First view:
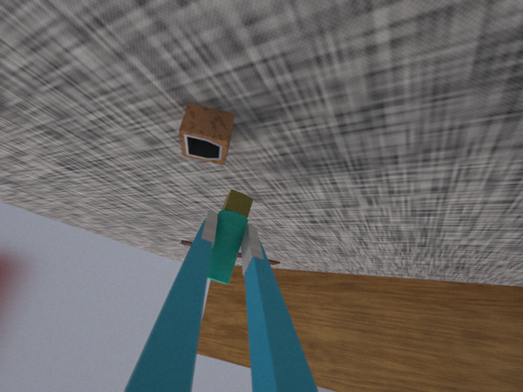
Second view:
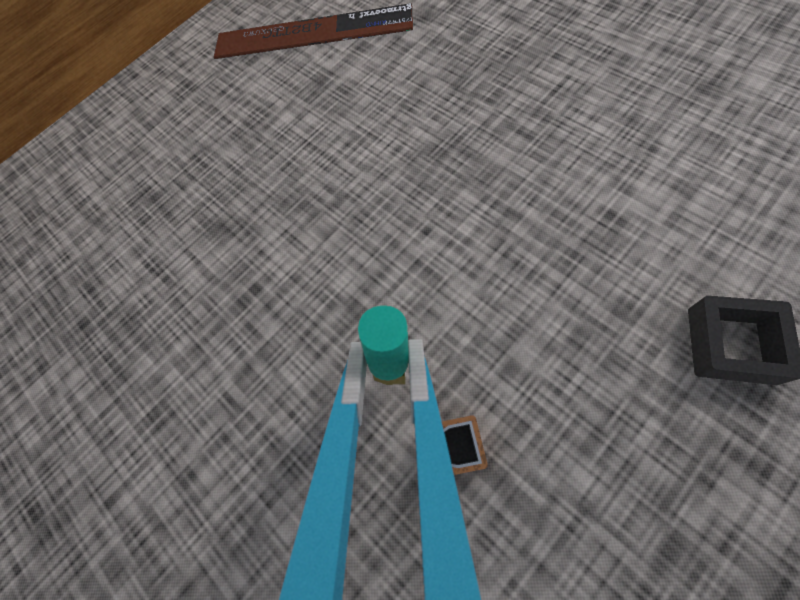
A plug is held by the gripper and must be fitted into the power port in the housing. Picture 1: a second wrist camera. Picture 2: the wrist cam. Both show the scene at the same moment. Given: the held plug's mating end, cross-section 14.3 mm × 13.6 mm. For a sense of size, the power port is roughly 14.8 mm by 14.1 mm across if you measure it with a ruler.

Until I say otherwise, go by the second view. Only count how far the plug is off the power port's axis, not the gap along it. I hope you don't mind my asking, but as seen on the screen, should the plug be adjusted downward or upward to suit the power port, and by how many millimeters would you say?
Downward, 32.1 mm
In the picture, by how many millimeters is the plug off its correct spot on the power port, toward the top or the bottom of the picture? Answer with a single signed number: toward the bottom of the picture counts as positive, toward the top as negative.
-32.1 mm
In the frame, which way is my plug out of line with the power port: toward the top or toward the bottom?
top
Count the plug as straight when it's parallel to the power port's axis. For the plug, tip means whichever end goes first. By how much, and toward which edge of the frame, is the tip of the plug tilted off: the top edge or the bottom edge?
4° toward the bottom edge
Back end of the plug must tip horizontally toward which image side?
Left
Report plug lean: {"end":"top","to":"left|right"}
{"end":"top","to":"right"}
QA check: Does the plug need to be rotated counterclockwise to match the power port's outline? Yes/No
Yes
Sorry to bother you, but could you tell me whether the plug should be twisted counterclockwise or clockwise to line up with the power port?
Counterclockwise
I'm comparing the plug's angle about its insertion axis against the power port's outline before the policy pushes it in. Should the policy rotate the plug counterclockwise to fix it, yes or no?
Yes.
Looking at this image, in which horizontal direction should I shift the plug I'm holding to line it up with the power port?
To the right.
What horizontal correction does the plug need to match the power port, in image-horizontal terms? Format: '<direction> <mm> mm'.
right 27.9 mm
